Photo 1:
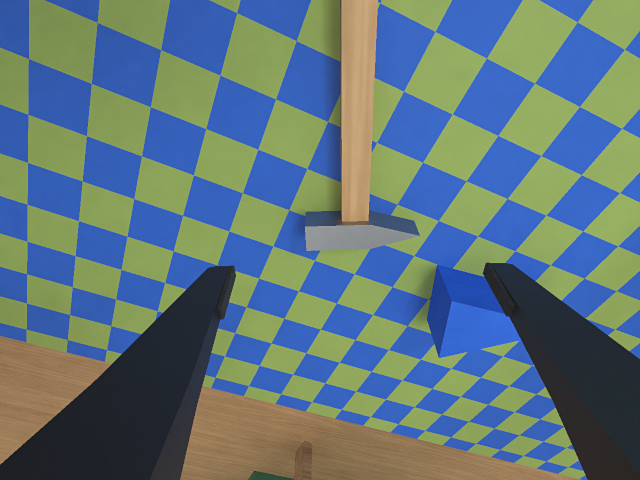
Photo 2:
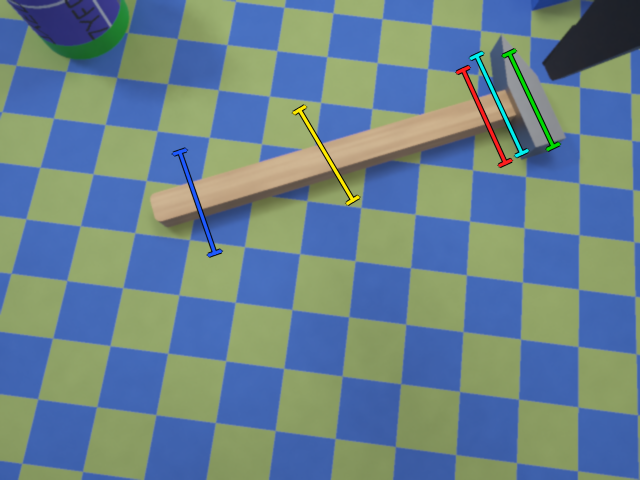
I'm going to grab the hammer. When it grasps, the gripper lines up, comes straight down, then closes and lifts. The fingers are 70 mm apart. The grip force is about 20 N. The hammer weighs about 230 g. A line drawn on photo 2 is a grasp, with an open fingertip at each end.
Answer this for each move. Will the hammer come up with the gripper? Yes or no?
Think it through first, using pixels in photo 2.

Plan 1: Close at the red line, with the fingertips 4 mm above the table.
Open fingertips: (463, 69) and (505, 162)
Way in: clear.
The fingers overlap it by 11 mm from their tips.
Width at the pads: 17 mm
Once gripped, the pads press on it head-on.
Weight: about 230 g
Center of mass: (493, 114), 6 mm horizontally from the middle of where it's gripped
The pads can hold that.
Answer: Yes
